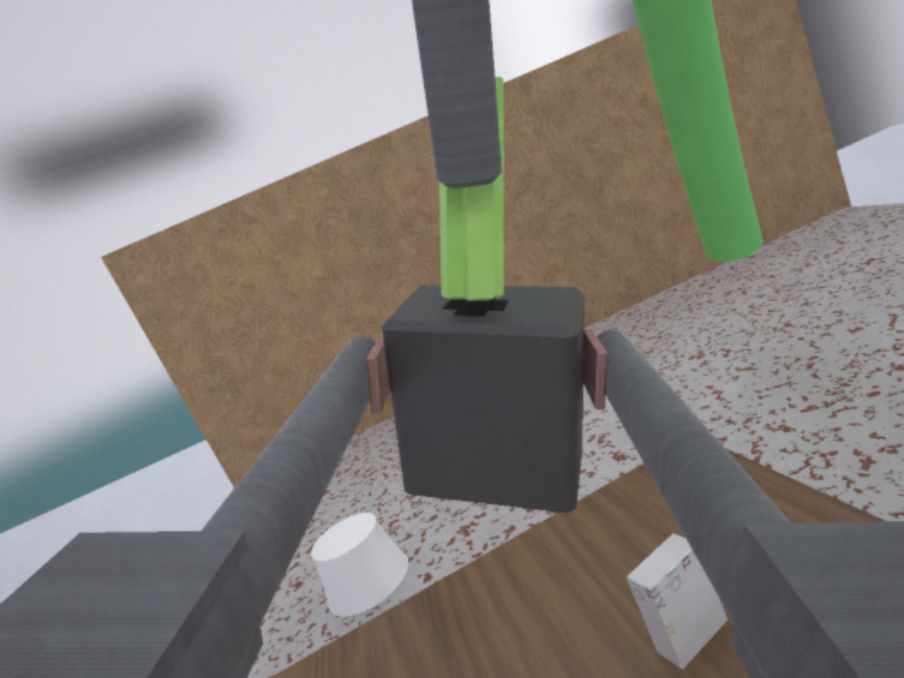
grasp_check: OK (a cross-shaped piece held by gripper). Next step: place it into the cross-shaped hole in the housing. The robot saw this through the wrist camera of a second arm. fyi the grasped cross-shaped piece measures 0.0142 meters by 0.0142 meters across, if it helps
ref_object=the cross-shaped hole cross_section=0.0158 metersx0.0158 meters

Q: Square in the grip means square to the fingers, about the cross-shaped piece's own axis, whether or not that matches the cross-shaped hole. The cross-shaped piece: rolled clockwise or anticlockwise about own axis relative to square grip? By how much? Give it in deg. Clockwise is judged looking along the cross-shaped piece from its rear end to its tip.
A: anticlockwise, 13 deg

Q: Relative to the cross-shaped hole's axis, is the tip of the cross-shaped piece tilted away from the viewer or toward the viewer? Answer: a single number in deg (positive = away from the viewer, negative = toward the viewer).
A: -14

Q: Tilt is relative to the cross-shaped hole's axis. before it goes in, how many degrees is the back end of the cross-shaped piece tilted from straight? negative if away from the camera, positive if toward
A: -14°

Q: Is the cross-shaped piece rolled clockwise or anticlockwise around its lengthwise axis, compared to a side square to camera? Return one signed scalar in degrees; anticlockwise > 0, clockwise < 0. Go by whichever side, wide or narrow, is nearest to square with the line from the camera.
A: 17

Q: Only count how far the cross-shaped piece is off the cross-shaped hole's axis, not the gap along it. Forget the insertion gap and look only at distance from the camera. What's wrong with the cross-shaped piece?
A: Too close to the camera.

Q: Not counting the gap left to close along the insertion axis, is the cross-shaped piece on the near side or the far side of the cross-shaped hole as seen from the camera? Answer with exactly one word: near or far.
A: near

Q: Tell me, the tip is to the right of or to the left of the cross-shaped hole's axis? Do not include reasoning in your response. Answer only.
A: left

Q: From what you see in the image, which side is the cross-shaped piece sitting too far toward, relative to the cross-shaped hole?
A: The left

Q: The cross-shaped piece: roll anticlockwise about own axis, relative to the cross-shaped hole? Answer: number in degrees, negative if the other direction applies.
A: 31

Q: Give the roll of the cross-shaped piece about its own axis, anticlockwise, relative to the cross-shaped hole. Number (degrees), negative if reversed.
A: 31

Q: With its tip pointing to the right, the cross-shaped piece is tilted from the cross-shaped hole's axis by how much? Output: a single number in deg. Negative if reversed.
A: -3

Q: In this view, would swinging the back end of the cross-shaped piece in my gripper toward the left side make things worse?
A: No

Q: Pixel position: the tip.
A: [472, 297]

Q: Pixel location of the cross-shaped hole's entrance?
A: [475, 304]

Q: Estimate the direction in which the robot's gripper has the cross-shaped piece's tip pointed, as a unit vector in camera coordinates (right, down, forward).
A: [0.01, 0.99, 0.17]

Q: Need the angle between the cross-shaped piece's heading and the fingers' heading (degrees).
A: 25 deg

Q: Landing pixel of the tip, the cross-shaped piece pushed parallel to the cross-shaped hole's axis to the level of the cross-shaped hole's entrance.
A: [472, 308]
